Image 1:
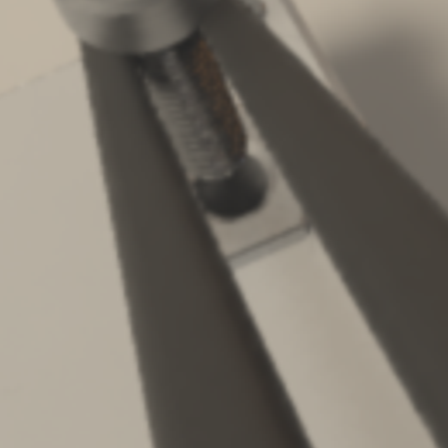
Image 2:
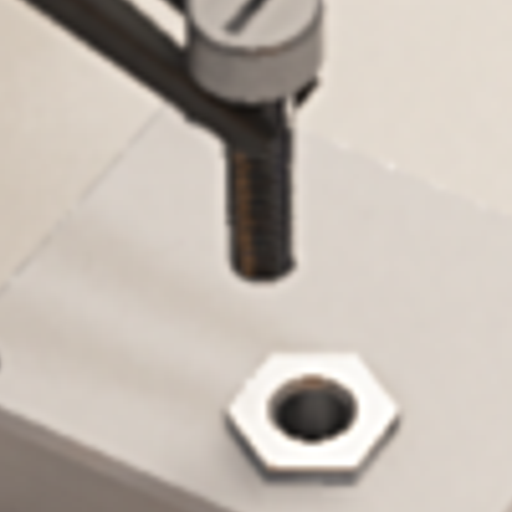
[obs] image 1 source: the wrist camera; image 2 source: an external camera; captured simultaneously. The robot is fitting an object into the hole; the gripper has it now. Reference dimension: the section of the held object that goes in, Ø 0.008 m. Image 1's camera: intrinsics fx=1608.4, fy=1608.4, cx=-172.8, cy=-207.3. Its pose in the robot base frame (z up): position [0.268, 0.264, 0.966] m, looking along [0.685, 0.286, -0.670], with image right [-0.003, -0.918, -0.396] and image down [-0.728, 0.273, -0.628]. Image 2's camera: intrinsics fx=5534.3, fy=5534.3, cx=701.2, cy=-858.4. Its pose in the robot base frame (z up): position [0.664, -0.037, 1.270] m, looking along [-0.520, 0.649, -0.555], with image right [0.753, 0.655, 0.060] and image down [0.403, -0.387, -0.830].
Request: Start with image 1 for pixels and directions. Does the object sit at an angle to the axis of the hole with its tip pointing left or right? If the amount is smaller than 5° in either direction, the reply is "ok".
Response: ok

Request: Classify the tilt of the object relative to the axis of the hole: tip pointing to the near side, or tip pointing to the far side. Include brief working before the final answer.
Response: If it were straight, the object would be seen about 31° from end-on
It's seen about 29° from end-on
Its back end leans 31 - 29 = 2° to the near side, so its tip points to the far side
So: far side

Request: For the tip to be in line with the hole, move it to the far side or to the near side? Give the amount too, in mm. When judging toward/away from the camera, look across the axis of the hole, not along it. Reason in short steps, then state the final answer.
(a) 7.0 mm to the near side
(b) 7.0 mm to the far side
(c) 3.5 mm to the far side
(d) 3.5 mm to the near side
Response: Image 1: tip at [210, 144], hole at [228, 179]
Image 2: tip at [263, 261], hole at [312, 409]
Let g be the gap along the axis, d the offset away from image 1's camera, and s the offset to the right in image 1
s ≈ -0.1 mm
In image 1 it looks 3.8 mm out along the axis: 0.5 g + 0.87 d = 3.8
In image 2 it looks 16.1 mm out along the axis: 0.68 g - 0.36 d - 0.63 s = 16.1
Solving: g = 19.9 mm, d = -7.0 mm
So: b
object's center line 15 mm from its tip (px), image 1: [179, 72]
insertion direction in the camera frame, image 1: [0.40, 0.63, 0.67]
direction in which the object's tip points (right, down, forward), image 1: [0.37, 0.61, 0.70]
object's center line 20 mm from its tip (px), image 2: [258, 131]
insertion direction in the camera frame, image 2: [-0.06, 0.83, 0.56]
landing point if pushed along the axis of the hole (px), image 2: [260, 385]
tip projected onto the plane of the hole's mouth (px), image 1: [253, 231]

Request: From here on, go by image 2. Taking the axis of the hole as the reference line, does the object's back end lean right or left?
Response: left

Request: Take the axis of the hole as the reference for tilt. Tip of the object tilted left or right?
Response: Right
